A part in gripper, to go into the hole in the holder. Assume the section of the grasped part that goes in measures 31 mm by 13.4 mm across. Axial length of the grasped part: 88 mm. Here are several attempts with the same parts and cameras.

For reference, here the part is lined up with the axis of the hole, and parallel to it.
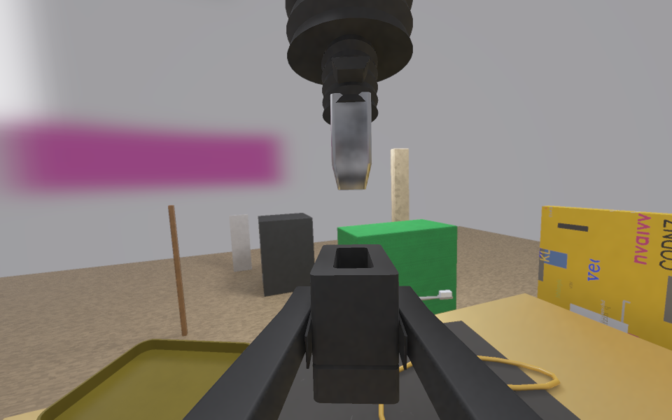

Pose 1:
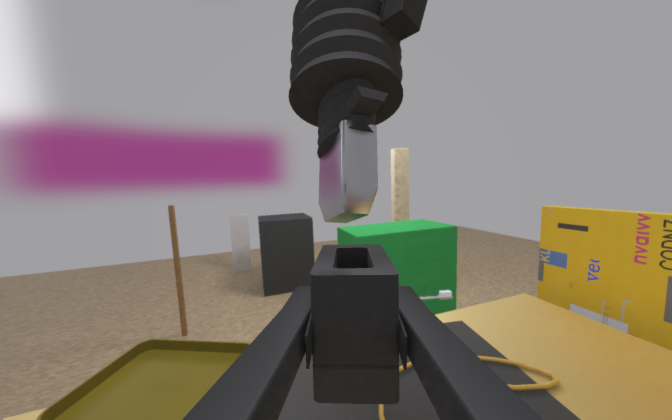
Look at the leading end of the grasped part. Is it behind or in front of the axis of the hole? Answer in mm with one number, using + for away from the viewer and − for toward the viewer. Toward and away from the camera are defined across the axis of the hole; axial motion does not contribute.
-5
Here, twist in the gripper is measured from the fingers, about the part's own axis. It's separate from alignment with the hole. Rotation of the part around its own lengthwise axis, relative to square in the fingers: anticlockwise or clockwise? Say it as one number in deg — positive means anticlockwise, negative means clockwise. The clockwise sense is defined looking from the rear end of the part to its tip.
-22
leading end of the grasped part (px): x=344, y=218

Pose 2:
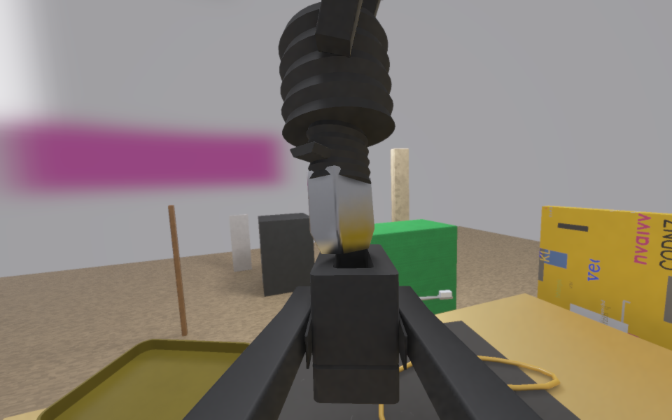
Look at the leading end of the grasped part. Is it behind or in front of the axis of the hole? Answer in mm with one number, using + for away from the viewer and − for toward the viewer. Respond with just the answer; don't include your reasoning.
1
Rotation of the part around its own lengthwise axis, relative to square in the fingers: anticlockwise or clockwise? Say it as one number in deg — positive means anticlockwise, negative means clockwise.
-29
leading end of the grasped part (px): x=346, y=251

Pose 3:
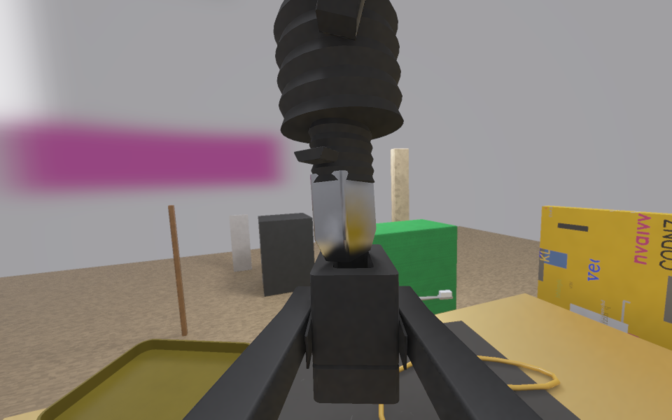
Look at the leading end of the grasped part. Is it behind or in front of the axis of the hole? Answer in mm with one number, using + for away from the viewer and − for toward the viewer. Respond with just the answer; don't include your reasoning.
-2
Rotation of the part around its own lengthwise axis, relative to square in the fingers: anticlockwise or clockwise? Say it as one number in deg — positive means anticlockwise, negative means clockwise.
-25
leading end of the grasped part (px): x=349, y=254

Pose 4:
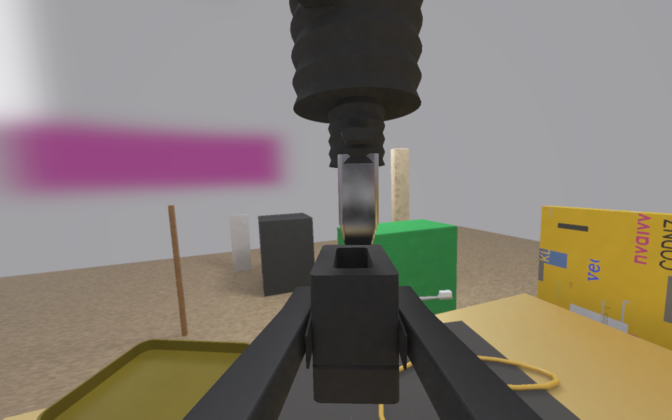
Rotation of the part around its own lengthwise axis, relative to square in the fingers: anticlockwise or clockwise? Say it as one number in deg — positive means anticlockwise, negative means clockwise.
28
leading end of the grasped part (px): x=357, y=237

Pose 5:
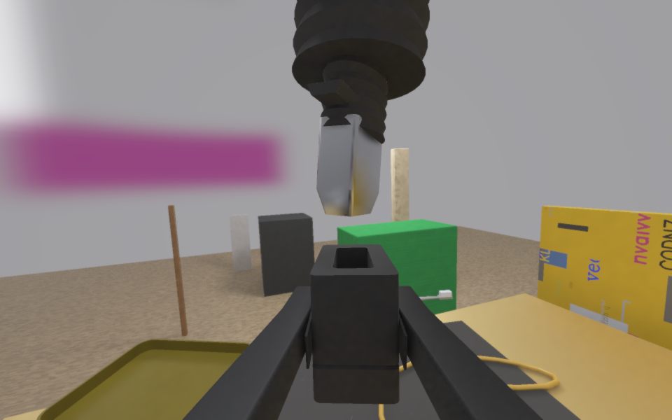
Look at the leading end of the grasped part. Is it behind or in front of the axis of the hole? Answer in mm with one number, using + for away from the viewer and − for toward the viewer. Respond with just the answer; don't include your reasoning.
-6
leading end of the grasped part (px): x=349, y=213

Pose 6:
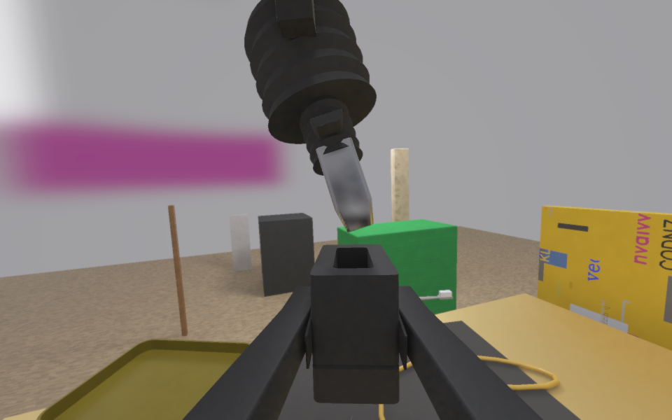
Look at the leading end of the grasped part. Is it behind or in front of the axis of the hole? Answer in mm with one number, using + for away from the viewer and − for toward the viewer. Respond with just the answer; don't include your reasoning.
0
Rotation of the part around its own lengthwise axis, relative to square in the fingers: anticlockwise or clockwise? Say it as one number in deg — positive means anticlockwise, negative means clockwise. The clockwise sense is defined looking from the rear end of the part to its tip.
1
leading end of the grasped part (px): x=359, y=228
